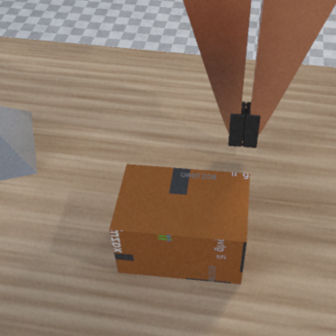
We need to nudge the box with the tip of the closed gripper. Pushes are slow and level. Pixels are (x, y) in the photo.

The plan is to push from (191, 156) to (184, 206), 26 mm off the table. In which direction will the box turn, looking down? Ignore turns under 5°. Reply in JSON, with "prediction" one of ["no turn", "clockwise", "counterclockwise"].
{"prediction": "no turn"}
